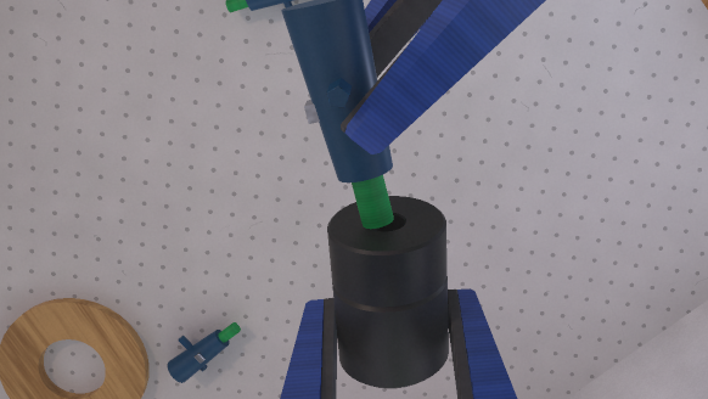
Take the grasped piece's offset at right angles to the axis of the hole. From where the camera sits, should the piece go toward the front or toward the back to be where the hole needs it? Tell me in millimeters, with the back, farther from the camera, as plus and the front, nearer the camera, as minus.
+1.2 mm

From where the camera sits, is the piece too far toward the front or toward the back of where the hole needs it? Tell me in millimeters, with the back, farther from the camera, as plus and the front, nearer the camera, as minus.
-1.2 mm

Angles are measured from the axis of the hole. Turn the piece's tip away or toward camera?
away

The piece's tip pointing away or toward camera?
toward

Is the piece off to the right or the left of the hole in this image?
The left

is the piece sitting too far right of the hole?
no

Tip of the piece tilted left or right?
Right
